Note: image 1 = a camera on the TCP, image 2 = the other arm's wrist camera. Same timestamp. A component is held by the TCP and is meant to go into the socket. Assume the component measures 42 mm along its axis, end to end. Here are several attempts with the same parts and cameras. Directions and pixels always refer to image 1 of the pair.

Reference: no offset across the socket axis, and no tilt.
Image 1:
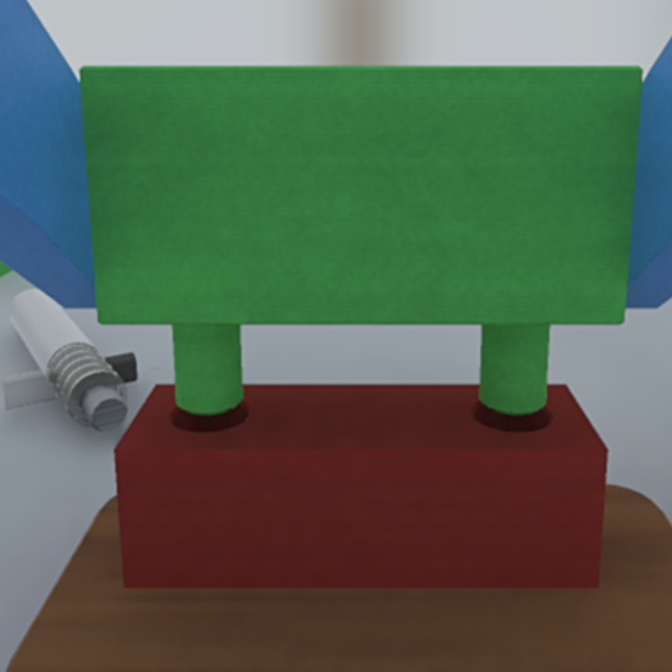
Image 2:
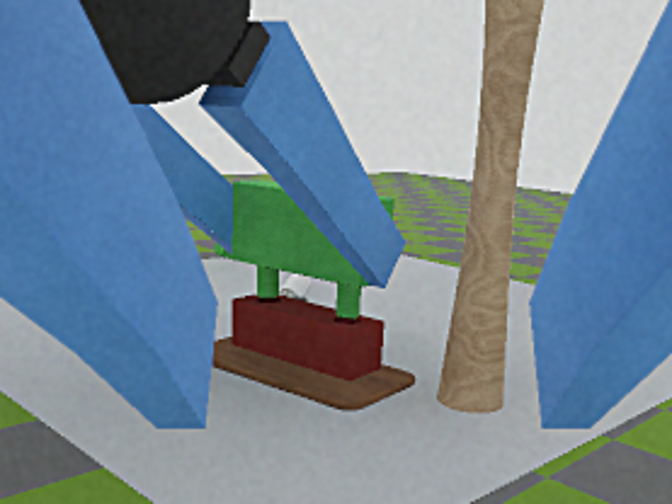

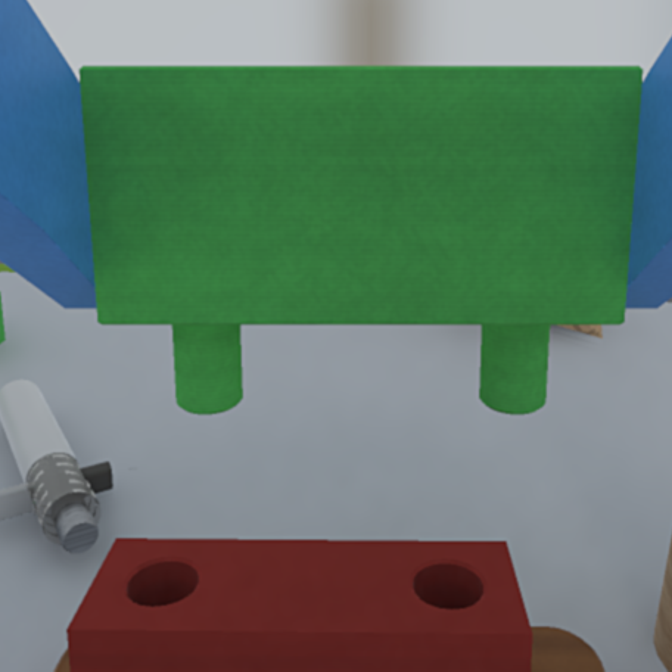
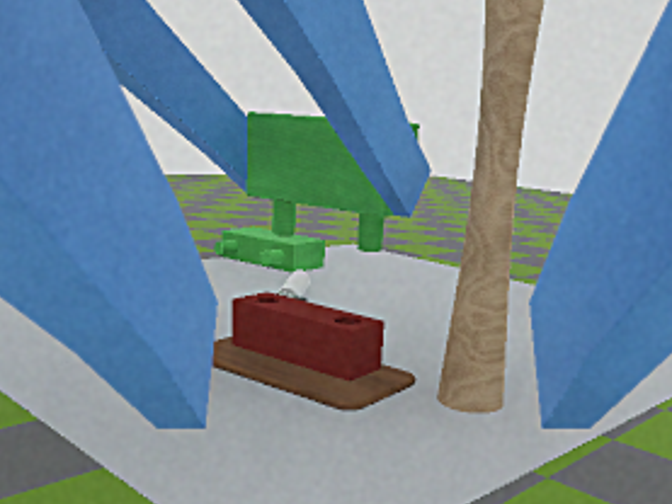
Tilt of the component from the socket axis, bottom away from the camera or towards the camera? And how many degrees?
0°
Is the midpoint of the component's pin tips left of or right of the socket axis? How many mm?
Right, 8 mm
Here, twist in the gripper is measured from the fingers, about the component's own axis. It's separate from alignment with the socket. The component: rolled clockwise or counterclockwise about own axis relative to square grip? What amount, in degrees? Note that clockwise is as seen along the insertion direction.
0°
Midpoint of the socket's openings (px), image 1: x=305, y=581
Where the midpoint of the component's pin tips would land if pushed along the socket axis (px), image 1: x=361, y=582
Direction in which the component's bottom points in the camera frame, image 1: [0.00, 0.98, 0.21]
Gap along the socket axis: 26 mm

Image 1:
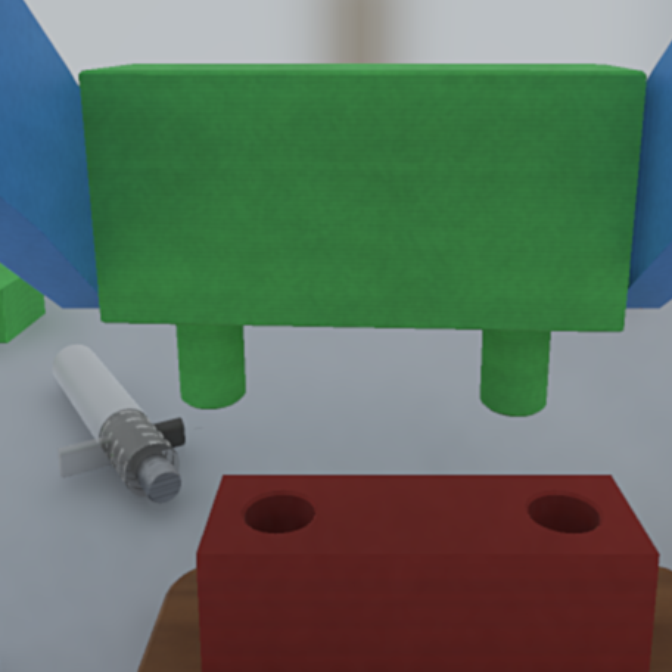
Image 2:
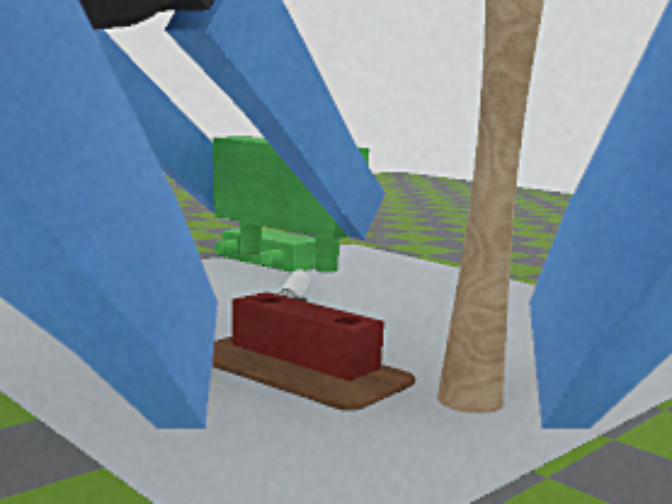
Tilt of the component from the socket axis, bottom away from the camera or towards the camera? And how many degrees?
Away, 3°
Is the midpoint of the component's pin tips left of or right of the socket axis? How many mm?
Left, 8 mm
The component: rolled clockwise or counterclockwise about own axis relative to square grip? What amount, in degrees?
Clockwise, 3°
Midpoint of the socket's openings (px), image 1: x=421, y=510
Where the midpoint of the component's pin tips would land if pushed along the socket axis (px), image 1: x=361, y=518
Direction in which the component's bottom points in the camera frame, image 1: [0.00, 0.97, 0.25]
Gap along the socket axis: 17 mm

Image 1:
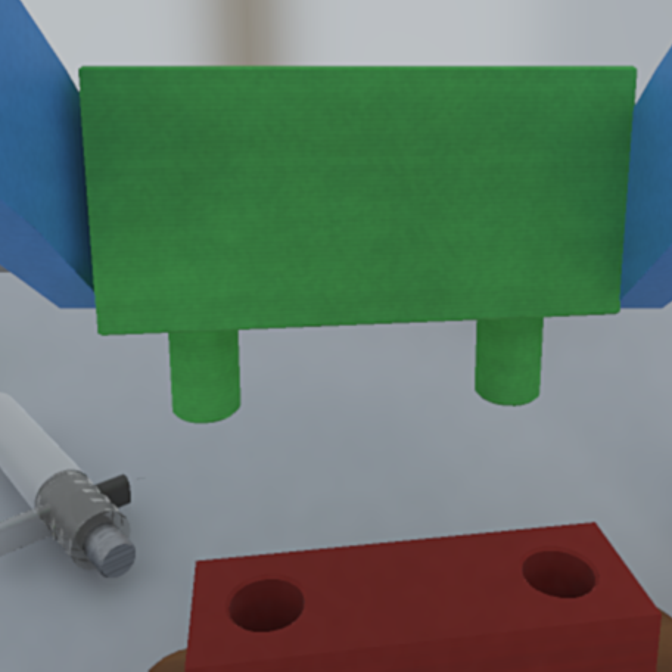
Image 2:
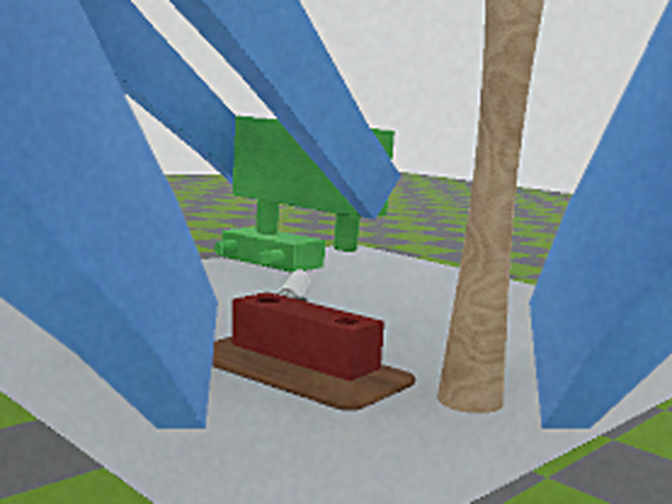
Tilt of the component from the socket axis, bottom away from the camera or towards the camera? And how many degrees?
Towards, 2°
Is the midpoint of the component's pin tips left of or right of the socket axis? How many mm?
Left, 7 mm
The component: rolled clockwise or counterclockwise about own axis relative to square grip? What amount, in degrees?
Counterclockwise, 7°
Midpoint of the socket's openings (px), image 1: x=416, y=585
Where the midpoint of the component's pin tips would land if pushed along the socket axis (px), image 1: x=362, y=564
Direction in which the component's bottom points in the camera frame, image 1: [0.00, 0.98, 0.21]
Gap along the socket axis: 24 mm

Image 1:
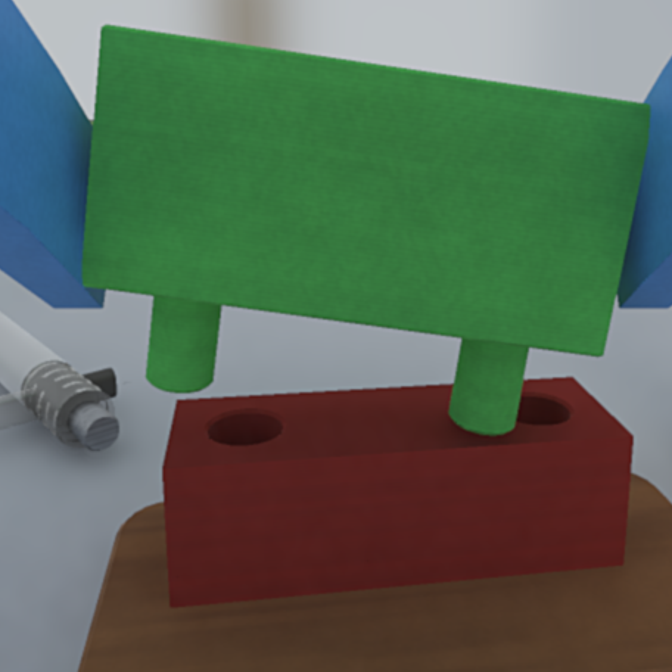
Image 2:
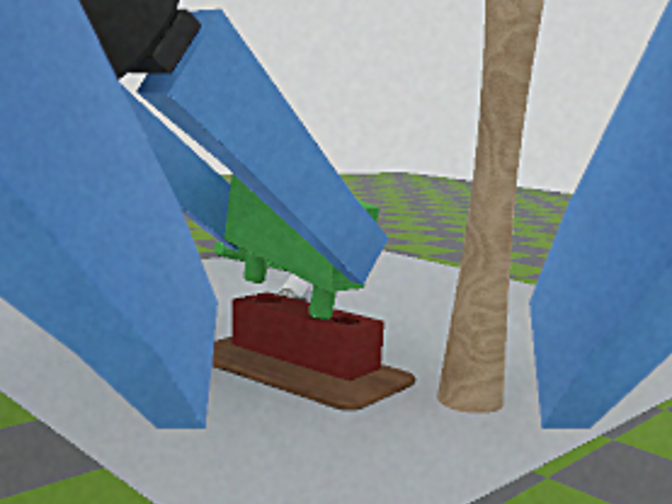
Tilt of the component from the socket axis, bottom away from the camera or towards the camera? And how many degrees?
Towards, 2°
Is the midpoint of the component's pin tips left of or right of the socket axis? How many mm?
Left, 8 mm
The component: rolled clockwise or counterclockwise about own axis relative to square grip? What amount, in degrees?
0°
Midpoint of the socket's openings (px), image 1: x=393, y=416
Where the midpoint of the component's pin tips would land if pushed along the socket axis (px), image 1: x=331, y=426
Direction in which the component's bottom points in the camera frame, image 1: [-0.14, 0.97, 0.18]
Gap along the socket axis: 3 mm
